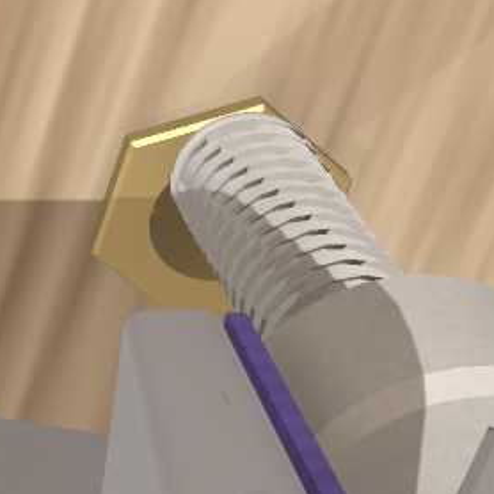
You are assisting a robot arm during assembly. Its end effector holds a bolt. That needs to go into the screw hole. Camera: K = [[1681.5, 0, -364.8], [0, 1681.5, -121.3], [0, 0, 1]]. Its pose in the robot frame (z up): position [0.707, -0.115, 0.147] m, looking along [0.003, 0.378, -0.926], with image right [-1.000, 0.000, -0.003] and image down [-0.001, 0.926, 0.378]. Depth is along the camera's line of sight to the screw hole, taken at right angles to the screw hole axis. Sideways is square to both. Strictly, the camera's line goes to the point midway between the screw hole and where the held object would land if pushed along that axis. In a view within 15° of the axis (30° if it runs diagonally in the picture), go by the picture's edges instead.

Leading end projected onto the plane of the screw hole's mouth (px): (235, 162)
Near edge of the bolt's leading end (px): (210, 119)
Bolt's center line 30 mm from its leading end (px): (389, 412)
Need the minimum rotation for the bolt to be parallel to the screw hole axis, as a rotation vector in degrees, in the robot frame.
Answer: [0, 0, 0]
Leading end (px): (239, 170)
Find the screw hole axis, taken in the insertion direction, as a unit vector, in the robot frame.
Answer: [0.00, 0.00, -1.00]
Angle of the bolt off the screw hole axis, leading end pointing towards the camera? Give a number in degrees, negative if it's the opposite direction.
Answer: 0
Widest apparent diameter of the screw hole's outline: 149 px
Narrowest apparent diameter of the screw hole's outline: 119 px
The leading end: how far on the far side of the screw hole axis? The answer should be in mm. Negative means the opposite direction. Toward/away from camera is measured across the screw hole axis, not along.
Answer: -5
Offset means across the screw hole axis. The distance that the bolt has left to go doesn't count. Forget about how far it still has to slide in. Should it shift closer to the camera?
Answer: No
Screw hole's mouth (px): (222, 220)
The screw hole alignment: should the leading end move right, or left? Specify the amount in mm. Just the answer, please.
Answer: Left, 3 mm
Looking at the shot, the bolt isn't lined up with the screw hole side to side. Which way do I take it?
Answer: Left
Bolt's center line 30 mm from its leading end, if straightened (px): (388, 412)
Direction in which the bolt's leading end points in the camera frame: [0.00, -0.38, 0.93]
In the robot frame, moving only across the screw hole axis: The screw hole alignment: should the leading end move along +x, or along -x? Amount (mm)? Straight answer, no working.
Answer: 0 mm
